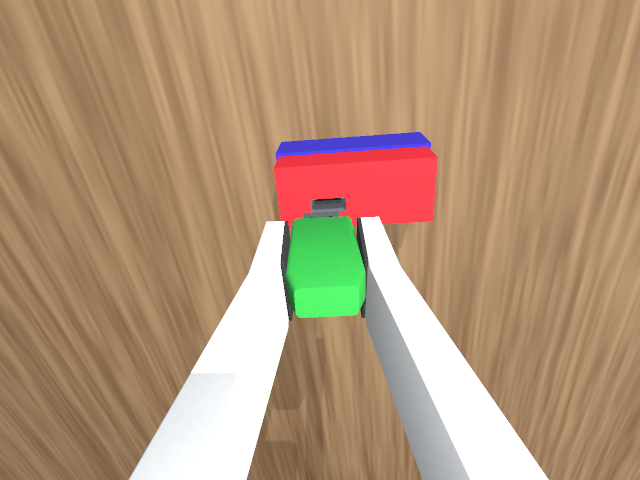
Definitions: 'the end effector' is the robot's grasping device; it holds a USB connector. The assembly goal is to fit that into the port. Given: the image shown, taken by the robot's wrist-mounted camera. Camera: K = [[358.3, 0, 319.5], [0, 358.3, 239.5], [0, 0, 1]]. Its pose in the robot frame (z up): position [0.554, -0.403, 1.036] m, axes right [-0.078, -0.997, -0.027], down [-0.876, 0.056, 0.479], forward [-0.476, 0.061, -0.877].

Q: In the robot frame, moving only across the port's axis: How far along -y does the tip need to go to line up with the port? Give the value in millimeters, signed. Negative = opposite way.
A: 2.4
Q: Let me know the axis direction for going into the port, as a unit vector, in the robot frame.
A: [0.00, 0.00, -1.00]
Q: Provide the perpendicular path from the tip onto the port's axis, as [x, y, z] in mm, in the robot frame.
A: [1.6, -2.4, 0.0]
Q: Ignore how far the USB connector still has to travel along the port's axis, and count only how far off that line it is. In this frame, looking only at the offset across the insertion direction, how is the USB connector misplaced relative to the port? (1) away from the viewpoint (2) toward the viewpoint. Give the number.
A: 1
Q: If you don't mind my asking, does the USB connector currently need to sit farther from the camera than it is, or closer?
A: closer
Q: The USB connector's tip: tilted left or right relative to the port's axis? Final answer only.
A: Left
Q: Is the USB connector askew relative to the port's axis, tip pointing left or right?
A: Left
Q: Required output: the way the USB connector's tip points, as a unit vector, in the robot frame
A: [-0.07, 0.05, -1.00]
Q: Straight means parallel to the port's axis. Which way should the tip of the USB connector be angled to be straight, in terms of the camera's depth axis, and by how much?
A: Toward the camera, 4°
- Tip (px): (321, 217)
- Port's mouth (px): (328, 205)
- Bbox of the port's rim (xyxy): [309, 197, 346, 212]
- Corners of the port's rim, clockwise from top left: (309, 199), (345, 197), (346, 210), (311, 212)
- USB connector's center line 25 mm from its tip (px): (323, 249)
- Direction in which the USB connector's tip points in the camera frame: [-0.02, -0.42, 0.91]
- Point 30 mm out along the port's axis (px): (327, 246)
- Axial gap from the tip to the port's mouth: 6.9 mm
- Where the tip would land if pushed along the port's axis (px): (321, 209)
